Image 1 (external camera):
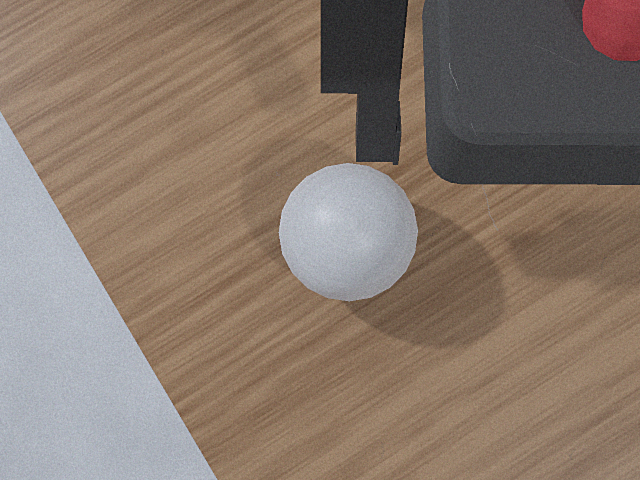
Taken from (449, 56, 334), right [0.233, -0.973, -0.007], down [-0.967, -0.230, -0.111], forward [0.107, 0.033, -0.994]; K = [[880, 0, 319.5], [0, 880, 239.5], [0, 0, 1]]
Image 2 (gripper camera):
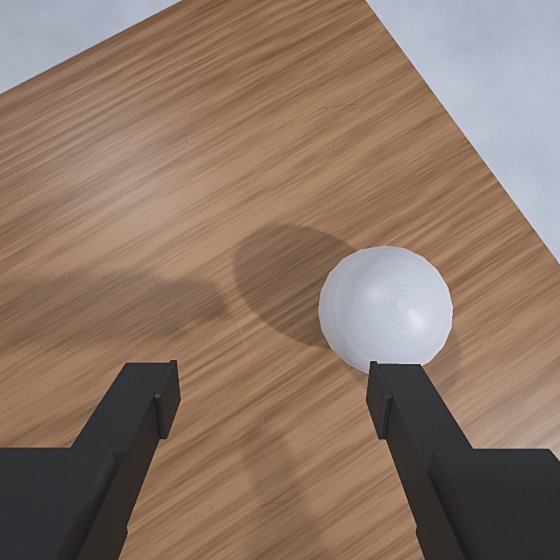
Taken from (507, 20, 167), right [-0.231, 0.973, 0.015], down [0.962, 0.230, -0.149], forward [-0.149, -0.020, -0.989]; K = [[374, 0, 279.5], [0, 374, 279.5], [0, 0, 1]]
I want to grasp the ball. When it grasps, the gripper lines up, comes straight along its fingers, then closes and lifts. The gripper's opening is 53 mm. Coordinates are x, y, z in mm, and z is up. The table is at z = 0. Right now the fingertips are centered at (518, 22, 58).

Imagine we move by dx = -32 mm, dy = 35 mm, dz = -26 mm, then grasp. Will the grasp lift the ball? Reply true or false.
true

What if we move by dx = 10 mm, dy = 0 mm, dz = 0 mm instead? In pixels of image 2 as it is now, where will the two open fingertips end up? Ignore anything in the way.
(169, 416) and (360, 416)

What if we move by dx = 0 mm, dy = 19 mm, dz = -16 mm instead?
(248, 387) and (411, 388)

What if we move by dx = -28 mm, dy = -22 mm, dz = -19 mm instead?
(153, 277) and (307, 279)

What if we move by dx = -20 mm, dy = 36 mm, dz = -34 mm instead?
(309, 339) and (448, 339)

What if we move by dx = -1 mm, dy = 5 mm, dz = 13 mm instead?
(186, 385) and (400, 386)

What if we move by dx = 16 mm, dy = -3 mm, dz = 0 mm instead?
(151, 436) and (344, 437)

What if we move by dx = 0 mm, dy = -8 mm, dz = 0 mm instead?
(152, 373) and (341, 374)
